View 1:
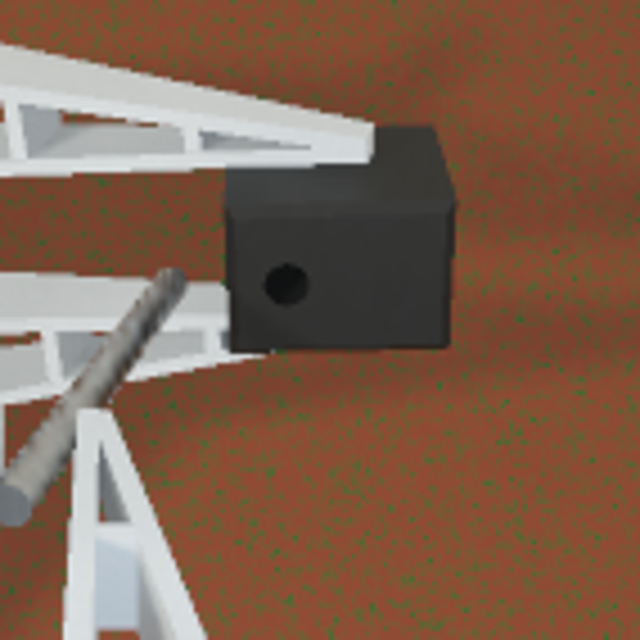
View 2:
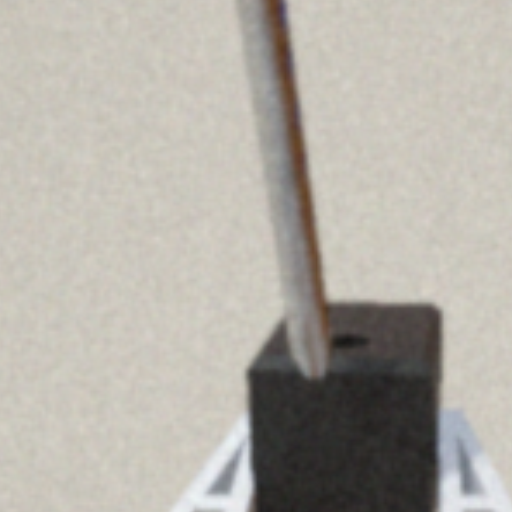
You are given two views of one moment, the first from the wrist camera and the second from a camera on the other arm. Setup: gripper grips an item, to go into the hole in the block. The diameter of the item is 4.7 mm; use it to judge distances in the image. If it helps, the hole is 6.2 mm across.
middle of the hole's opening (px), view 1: (286, 284)
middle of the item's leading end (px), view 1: (176, 276)
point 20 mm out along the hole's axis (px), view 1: (289, 355)
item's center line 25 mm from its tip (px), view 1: (123, 348)
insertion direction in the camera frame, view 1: [0.05, -0.51, 0.86]
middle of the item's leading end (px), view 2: (315, 372)
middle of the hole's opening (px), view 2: (347, 341)
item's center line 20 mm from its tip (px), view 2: (290, 201)
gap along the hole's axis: 0.4 mm
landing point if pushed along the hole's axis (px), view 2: (315, 376)
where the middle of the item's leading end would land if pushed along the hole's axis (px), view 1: (176, 275)
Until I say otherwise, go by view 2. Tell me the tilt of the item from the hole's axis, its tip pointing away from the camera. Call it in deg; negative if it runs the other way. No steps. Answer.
+11
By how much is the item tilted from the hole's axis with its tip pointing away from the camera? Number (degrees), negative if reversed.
+11
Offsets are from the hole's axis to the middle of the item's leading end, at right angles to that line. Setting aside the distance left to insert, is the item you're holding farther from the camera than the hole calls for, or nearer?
Nearer
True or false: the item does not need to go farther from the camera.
False
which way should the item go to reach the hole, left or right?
right
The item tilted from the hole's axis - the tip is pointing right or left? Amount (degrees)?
right, 6°
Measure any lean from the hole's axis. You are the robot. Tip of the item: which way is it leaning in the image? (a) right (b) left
a
